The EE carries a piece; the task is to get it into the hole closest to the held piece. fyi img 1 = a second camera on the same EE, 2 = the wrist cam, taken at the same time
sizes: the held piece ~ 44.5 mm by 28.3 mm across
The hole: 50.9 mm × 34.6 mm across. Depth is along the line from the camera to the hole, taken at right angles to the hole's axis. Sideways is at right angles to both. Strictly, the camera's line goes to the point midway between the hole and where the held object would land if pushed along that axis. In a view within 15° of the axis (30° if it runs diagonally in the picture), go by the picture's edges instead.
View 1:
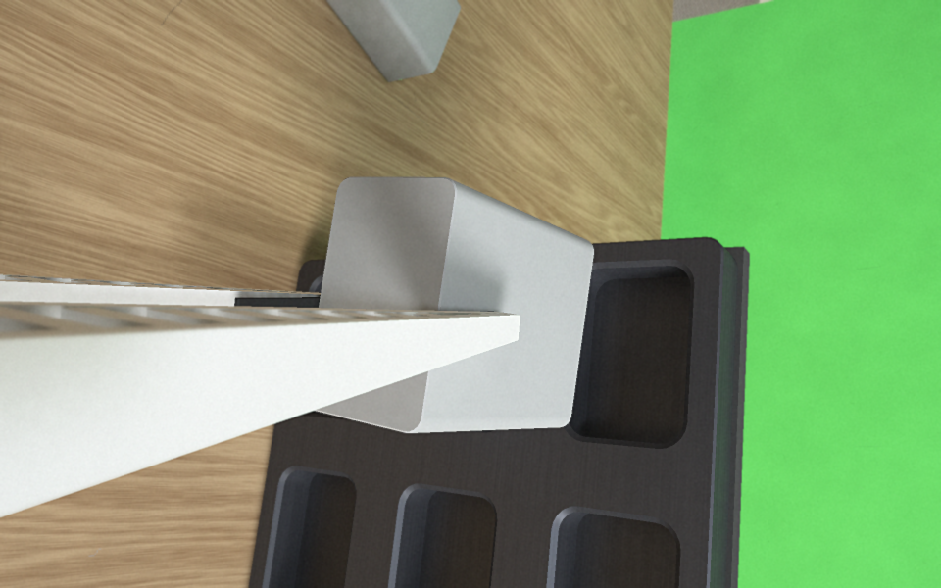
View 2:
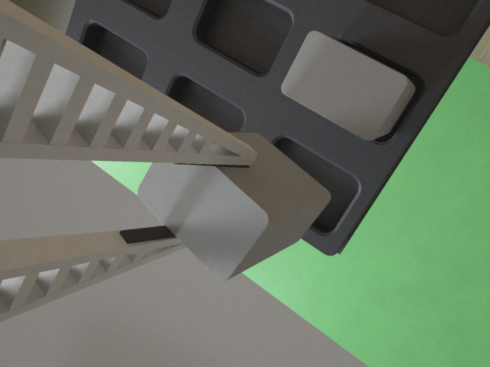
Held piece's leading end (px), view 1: (530, 327)
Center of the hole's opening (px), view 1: (625, 350)
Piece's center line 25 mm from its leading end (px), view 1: (474, 316)
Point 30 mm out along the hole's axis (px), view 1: (583, 330)
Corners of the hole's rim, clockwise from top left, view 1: (578, 267), (690, 263), (680, 445), (564, 434)
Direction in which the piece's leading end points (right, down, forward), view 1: [0.54, 0.13, 0.83]
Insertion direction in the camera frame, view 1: [0.53, 0.23, 0.82]
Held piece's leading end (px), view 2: (274, 187)
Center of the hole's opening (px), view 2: (303, 185)
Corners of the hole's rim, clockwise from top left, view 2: (279, 133), (363, 183), (328, 238), (250, 187)
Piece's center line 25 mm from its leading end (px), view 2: (246, 193)
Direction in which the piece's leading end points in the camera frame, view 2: [0.48, -0.09, 0.87]
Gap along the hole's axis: 47.3 mm
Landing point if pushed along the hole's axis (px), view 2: (305, 173)
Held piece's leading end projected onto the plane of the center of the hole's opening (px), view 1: (605, 358)
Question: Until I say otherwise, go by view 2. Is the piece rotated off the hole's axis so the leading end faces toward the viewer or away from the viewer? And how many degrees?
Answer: 3 deg toward
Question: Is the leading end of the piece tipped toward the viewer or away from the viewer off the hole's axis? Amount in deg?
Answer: 3 deg toward
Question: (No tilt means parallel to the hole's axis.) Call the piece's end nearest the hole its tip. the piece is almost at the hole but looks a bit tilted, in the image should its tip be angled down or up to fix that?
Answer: its tip should be angled up.
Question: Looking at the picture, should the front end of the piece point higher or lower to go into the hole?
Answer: higher
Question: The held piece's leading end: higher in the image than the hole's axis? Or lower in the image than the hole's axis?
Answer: Higher
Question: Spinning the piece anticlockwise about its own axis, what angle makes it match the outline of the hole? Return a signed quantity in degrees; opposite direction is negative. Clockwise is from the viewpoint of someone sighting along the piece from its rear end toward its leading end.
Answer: 6
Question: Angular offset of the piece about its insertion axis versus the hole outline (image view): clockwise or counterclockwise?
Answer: clockwise
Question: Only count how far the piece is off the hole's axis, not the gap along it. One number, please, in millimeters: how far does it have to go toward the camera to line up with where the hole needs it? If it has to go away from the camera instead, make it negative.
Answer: -3.8 mm
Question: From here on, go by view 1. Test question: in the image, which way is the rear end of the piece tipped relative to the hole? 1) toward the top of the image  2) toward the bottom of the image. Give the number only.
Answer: 2
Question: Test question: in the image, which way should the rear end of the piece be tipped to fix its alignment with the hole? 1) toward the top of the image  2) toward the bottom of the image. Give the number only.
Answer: 1
